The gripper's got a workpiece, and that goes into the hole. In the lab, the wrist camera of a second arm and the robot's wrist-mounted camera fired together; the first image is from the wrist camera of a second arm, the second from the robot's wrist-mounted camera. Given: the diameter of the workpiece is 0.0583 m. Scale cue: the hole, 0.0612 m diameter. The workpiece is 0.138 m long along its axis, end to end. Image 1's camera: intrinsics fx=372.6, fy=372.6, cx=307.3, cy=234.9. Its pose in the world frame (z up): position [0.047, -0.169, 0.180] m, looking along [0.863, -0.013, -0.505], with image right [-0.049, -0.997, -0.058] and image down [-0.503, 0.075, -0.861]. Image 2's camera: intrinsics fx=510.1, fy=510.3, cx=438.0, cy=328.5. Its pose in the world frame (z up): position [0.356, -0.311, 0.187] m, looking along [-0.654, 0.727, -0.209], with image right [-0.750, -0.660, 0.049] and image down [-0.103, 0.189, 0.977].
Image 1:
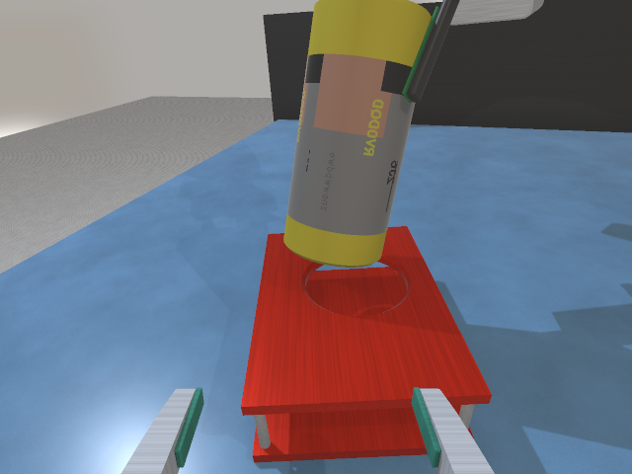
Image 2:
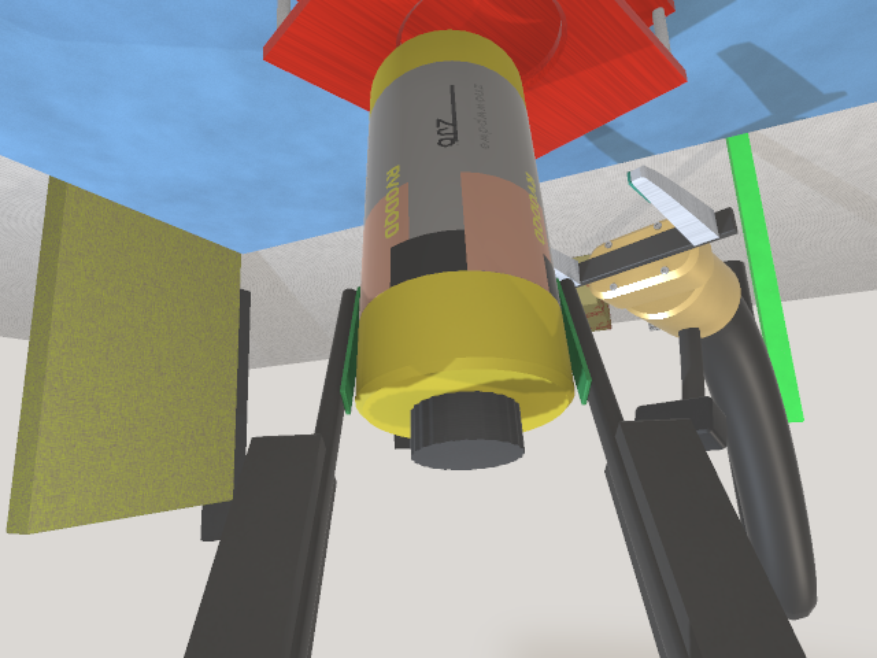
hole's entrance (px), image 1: [355, 278]
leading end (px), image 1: [331, 248]
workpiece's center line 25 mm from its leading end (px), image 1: [338, 208]
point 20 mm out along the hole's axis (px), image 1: [355, 250]
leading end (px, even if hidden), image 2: [446, 101]
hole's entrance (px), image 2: [480, 49]
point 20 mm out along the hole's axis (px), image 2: [484, 95]
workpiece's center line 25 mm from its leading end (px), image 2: [449, 147]
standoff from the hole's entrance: 18.1 mm
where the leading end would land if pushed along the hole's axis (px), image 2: [444, 61]
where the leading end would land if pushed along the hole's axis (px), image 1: [332, 273]
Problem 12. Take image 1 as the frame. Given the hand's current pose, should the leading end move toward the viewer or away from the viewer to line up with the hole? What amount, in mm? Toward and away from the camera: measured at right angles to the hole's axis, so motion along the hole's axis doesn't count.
5.3 mm toward
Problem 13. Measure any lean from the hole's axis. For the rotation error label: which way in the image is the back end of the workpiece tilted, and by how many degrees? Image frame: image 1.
Right, 10°
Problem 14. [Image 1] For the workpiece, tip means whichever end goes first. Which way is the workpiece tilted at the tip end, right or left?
Left
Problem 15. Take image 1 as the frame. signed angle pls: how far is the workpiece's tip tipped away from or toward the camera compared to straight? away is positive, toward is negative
-13°
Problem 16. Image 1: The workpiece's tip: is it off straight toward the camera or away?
Toward, by 13°.
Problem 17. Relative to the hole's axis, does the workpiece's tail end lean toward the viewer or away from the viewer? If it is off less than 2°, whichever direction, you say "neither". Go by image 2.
toward
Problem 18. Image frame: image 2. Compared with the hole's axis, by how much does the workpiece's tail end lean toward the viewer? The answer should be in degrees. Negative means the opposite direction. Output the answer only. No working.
17
